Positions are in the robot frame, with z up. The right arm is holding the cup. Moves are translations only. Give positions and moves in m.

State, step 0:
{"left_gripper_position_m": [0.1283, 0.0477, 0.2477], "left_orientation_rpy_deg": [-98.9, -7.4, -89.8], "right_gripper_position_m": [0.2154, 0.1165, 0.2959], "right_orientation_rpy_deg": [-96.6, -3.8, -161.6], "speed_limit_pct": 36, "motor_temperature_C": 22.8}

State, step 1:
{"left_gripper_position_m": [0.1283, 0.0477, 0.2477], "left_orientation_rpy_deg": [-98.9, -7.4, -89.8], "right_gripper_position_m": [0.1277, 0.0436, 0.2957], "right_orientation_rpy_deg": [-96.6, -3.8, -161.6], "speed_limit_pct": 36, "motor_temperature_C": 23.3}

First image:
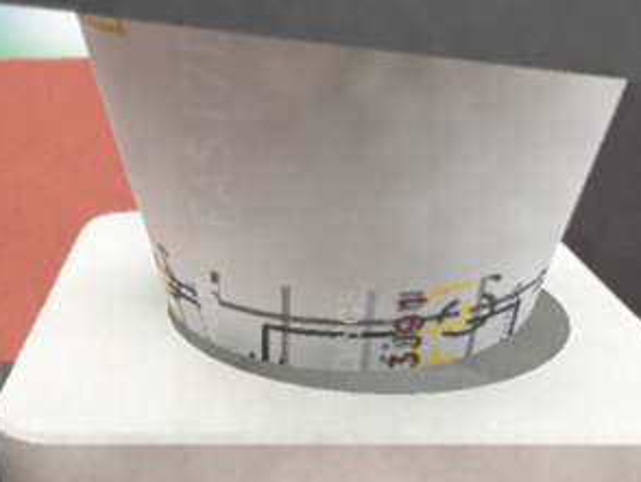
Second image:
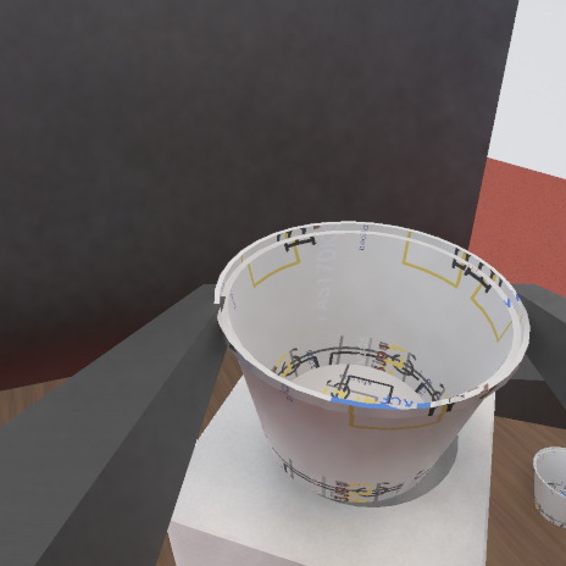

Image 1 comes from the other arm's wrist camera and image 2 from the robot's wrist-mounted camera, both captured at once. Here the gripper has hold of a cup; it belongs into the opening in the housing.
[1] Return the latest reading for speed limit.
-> 36%

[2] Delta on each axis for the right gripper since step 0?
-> [-0.0877, -0.0729, -0.0002]
